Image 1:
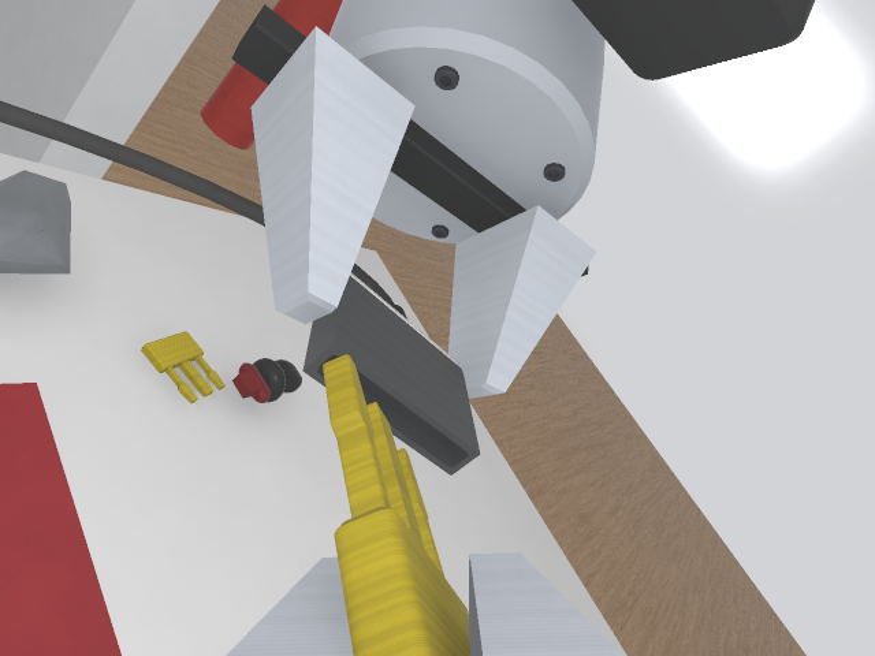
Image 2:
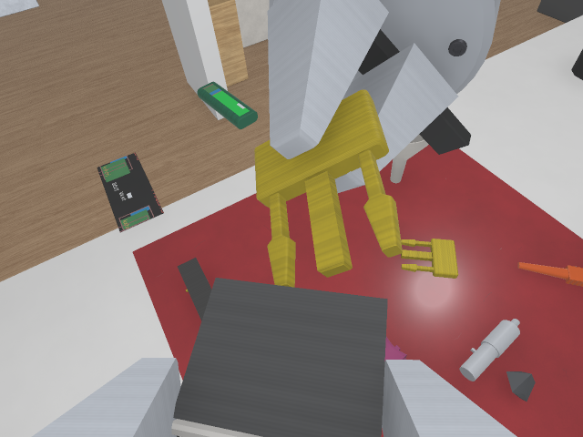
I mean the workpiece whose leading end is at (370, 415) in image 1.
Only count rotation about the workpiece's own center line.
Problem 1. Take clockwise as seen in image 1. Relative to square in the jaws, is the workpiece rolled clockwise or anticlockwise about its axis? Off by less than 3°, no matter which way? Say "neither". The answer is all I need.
Anticlockwise
